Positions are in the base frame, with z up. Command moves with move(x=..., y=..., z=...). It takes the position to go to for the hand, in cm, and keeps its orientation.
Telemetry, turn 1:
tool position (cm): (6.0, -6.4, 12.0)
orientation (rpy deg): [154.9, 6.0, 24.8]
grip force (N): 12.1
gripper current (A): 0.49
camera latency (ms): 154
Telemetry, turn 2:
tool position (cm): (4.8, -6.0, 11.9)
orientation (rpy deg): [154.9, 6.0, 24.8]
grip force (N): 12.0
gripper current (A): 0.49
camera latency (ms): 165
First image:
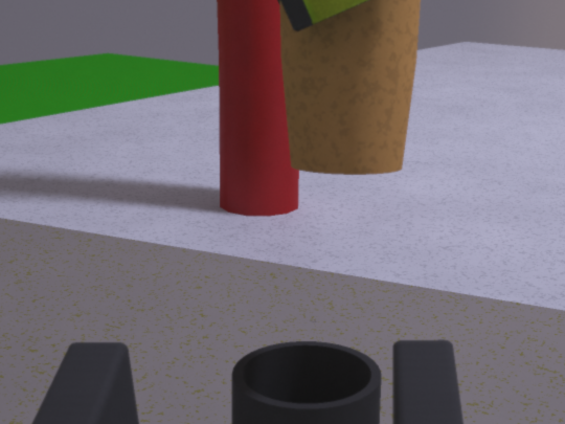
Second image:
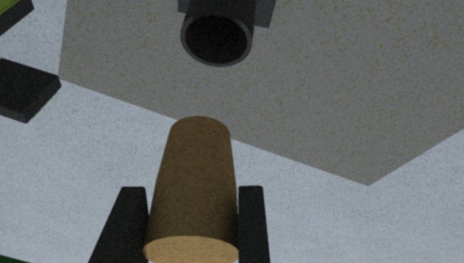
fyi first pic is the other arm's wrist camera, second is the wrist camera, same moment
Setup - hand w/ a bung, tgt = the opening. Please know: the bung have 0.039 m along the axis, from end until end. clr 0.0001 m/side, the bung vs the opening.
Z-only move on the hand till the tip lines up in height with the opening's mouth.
move(x=4.8, y=-6.0, z=7.9)
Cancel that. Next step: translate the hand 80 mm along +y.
move(x=4.8, y=2.0, z=11.9)
